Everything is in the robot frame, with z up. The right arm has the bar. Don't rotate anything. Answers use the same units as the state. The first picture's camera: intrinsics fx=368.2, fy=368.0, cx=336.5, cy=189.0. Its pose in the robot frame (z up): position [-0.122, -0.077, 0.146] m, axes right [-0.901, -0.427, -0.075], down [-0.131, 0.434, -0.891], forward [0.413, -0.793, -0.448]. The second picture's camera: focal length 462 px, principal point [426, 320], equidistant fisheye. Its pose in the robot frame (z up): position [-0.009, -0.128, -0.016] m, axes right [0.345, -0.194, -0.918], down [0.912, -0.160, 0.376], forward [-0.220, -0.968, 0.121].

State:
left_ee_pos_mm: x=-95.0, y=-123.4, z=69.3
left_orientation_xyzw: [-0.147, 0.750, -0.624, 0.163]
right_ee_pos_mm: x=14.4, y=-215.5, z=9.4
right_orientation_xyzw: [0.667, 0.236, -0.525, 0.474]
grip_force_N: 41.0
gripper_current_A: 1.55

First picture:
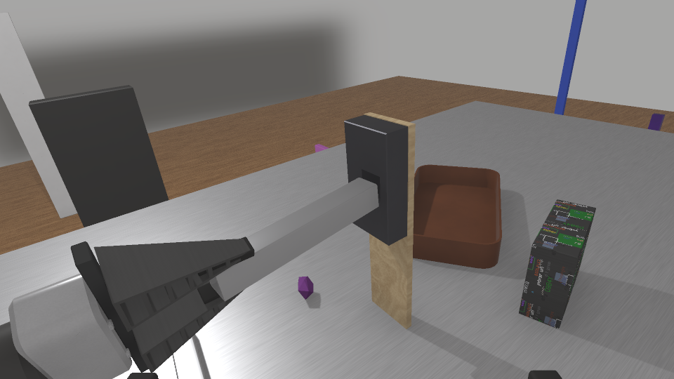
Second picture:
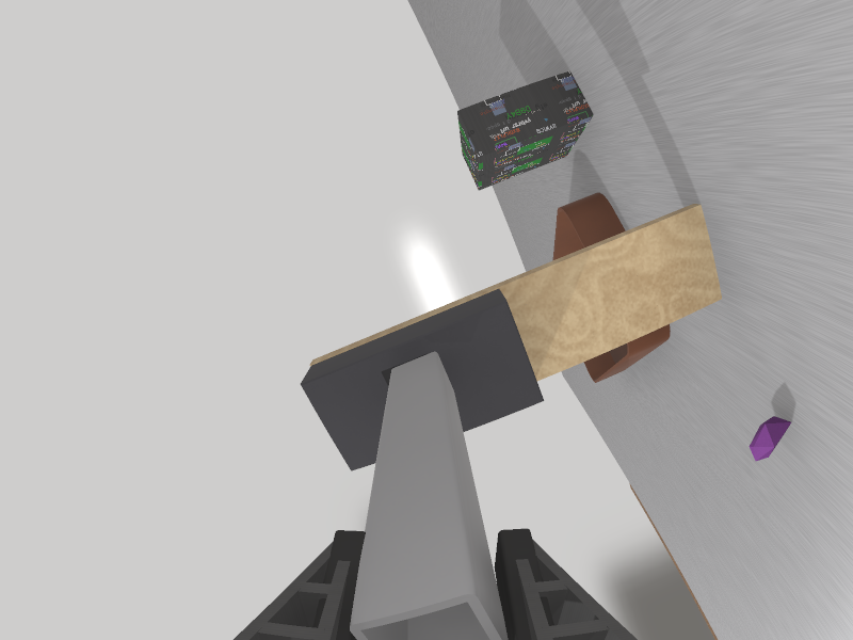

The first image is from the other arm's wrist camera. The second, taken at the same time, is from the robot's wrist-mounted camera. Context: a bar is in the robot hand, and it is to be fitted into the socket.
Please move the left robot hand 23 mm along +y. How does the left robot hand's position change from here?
x=0.0, y=23.0, z=0.0
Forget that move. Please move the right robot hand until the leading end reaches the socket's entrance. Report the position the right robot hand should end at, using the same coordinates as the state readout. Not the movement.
x=13.6, y=-219.0, z=13.7
